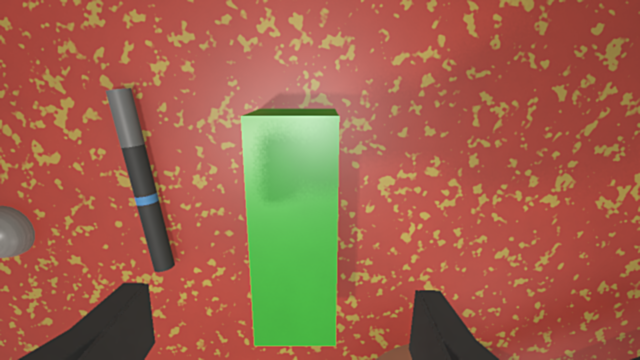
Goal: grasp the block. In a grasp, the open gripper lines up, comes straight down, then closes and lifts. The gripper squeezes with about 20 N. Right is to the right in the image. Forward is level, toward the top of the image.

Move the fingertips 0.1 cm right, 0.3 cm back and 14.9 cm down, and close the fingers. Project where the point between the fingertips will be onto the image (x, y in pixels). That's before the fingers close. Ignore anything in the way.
[306, 186]

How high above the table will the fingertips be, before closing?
2.1 cm

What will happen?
It's held firmly, and lifts cleanly.
